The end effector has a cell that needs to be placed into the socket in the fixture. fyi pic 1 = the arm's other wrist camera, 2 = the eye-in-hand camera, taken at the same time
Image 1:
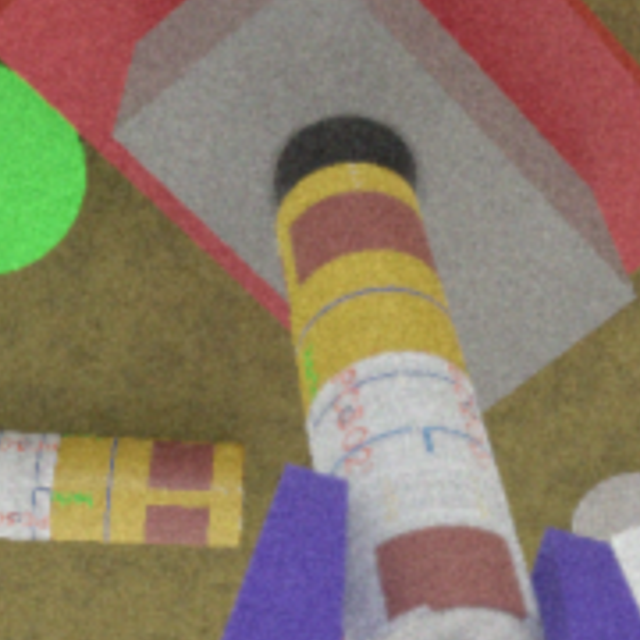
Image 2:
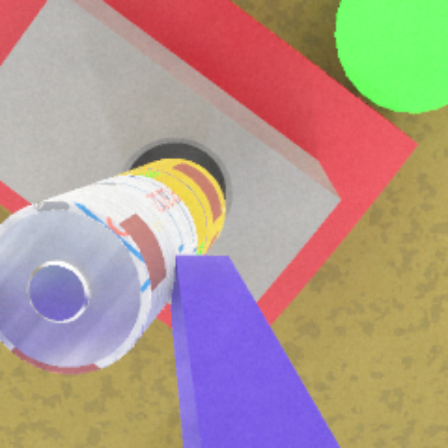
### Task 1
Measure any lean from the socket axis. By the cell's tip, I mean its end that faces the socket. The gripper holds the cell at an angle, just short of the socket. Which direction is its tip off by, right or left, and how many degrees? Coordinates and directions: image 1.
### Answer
Left, 5 degrees
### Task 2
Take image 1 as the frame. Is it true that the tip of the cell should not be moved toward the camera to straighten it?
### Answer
Yes
